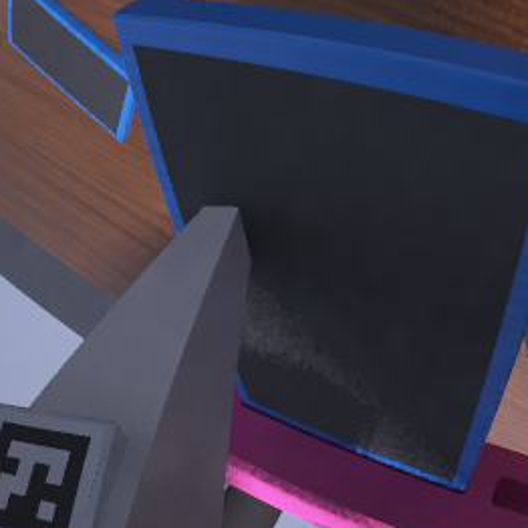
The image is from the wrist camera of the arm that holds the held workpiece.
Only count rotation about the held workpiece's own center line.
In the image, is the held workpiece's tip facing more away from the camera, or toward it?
away

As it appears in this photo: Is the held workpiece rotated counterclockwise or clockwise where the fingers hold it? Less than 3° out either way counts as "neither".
clockwise

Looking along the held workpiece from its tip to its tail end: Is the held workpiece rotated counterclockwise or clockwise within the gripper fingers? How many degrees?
counterclockwise, 23°

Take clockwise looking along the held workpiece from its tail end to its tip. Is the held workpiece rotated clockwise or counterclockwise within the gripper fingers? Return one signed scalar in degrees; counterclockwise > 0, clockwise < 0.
-23

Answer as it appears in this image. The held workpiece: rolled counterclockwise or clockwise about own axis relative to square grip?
clockwise
